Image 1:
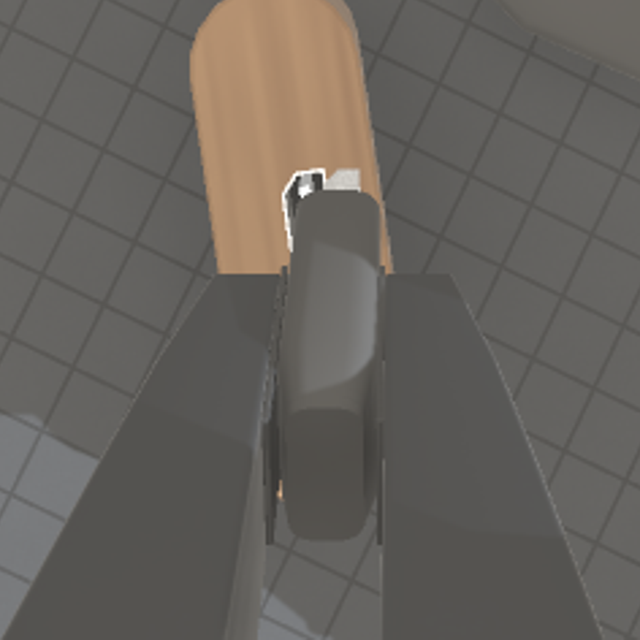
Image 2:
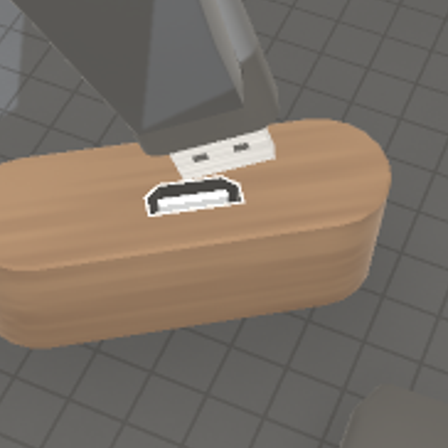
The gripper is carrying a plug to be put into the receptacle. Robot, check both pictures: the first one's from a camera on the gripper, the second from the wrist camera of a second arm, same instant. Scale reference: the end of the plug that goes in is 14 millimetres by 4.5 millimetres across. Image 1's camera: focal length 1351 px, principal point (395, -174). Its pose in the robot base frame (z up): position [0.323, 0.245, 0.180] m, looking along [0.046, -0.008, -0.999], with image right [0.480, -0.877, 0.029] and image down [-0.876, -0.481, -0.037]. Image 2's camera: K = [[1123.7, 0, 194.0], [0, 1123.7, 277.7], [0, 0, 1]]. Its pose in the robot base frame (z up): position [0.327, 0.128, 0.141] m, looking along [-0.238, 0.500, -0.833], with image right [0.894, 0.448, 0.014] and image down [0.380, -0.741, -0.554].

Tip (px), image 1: (342, 218)
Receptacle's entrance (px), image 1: (310, 230)
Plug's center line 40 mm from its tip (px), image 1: (325, 464)
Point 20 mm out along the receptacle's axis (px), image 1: (304, 274)
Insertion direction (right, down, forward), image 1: [-0.03, 0.04, 1.00]
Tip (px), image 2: (228, 159)
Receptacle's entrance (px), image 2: (193, 194)
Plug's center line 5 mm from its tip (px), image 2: (218, 137)
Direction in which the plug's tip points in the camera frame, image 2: [0.33, 0.54, 0.78]
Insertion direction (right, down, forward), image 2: [-0.01, 0.55, 0.83]
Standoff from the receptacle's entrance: 14.0 mm
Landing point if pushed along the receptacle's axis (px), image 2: (225, 216)
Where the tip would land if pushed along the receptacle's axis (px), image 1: (343, 192)

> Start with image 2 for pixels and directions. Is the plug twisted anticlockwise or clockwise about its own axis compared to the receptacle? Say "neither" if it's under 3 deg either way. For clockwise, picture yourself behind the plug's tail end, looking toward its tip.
Clockwise

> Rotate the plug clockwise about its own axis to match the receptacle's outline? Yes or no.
No

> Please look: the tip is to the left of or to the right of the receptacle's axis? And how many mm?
Right, 5.3 mm

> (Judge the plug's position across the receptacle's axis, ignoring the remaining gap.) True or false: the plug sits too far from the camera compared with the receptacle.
False

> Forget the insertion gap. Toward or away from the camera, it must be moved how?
Away from the camera

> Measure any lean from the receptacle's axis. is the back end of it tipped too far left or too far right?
left

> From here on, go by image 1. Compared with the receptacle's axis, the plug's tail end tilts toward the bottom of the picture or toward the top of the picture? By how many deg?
Down, 20 deg
